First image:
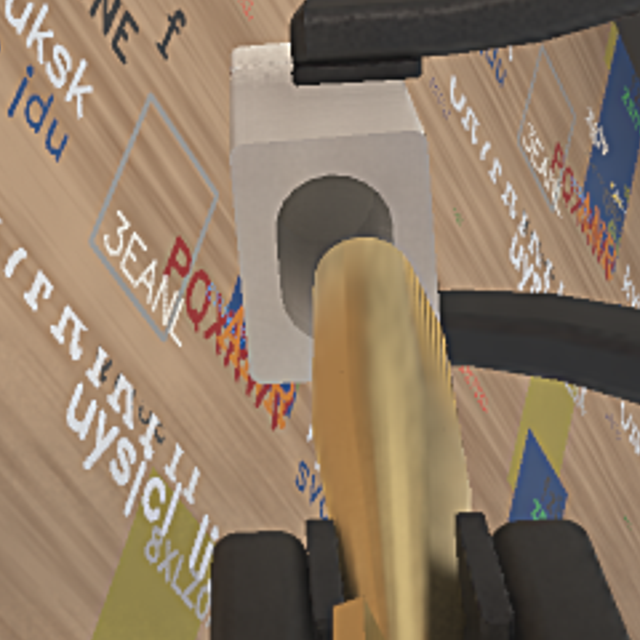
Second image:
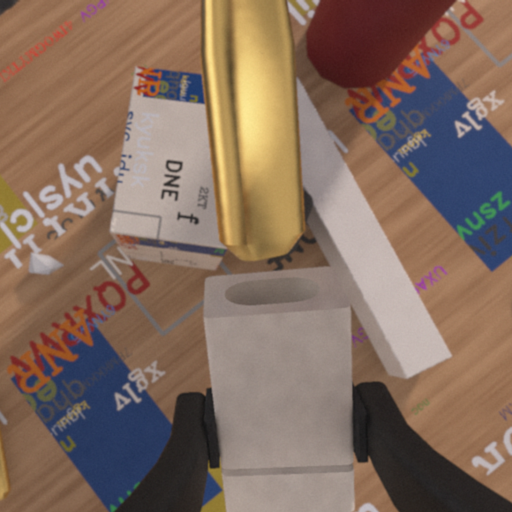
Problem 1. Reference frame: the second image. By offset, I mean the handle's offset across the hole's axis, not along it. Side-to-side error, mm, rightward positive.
-1.0 mm
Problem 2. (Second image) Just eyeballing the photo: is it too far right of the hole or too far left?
It's too far left.
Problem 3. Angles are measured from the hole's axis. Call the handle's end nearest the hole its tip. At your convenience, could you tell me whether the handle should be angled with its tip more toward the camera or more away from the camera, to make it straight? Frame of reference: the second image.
Away
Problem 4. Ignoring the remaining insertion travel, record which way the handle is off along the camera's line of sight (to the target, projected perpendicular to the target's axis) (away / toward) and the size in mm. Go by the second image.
Toward, 3.6 mm
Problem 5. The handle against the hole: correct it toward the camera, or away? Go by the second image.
away
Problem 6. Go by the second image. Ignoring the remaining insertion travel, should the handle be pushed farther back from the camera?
Yes.
